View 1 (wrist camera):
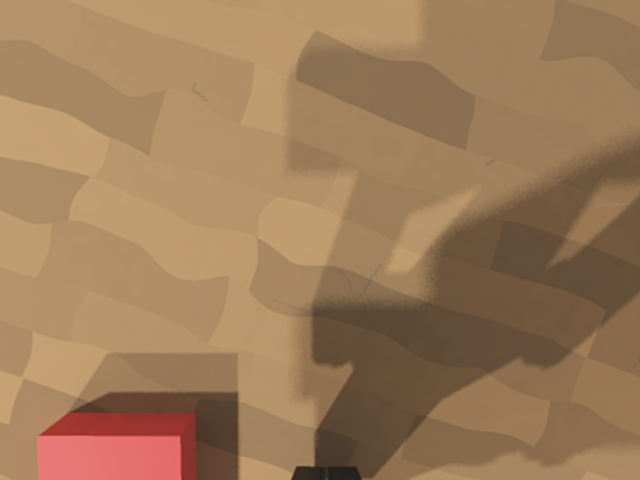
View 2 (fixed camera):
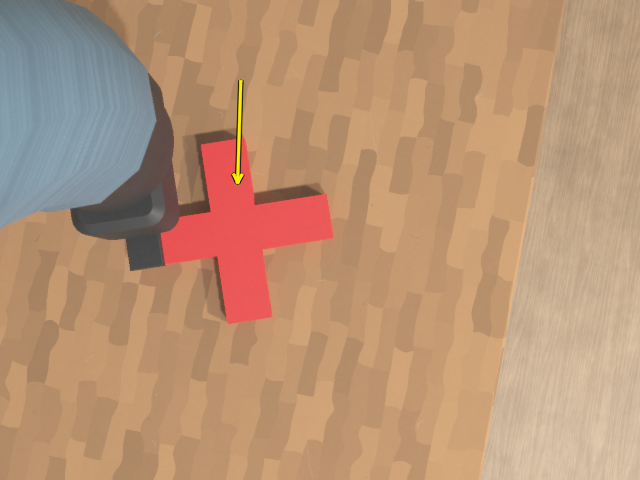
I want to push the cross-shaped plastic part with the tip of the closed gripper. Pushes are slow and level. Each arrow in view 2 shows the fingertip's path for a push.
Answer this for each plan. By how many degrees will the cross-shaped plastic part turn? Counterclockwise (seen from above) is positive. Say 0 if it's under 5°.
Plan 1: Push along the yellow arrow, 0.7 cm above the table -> 0
